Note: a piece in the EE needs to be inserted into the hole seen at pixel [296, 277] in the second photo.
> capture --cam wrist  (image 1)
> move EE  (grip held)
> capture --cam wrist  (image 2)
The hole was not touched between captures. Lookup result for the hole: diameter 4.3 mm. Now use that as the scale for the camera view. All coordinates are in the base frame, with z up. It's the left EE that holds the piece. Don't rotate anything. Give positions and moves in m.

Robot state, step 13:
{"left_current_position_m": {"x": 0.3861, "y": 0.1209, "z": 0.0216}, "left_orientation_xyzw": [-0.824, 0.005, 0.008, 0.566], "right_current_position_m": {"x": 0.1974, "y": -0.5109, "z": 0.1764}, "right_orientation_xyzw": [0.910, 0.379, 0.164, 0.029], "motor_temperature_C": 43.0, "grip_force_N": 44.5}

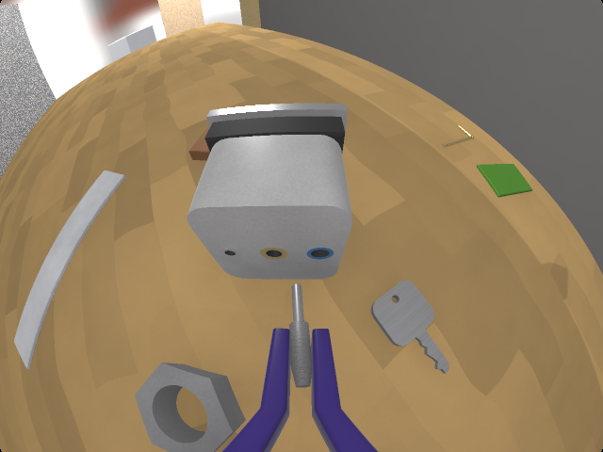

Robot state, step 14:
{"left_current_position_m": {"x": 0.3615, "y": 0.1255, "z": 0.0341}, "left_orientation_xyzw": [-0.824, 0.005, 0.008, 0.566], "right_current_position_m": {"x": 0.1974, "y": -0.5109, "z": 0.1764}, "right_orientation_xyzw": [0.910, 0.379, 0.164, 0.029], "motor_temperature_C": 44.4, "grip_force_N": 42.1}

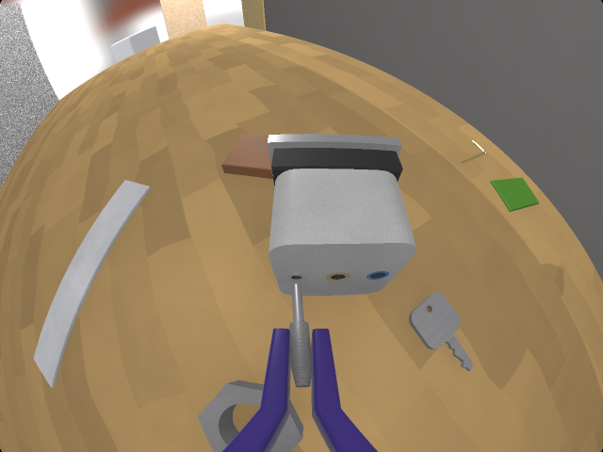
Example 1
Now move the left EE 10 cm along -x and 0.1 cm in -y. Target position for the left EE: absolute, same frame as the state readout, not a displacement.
{"x": 0.2615, "y": 0.1245, "z": 0.0341}
